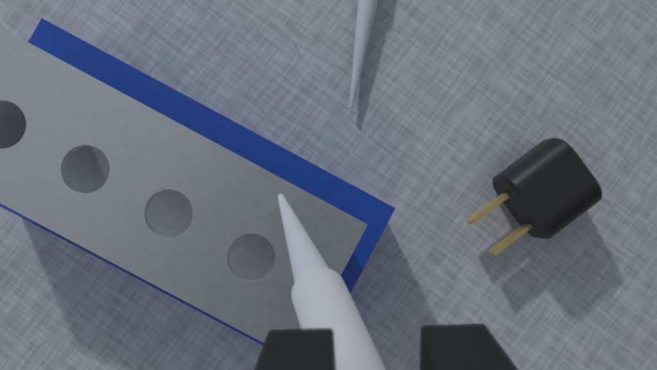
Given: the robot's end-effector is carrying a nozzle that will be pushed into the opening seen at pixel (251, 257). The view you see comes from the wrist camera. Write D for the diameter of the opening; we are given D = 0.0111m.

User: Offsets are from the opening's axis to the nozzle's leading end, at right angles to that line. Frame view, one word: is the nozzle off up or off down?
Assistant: up
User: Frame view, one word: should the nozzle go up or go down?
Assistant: down
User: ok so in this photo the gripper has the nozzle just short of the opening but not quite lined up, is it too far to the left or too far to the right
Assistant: too far to the right
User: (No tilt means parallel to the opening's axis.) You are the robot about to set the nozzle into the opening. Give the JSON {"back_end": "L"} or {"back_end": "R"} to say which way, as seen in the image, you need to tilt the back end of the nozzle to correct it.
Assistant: {"back_end": "L"}
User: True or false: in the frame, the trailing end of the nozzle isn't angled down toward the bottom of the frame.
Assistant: False
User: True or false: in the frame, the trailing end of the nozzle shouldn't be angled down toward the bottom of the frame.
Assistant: True
